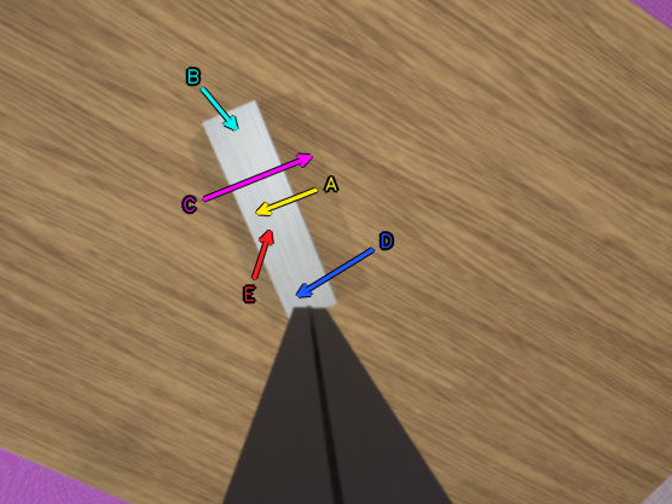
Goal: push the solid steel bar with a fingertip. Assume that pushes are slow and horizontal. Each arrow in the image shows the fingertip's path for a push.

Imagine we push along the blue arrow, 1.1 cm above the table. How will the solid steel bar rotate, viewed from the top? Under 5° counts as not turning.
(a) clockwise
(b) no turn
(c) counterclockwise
a
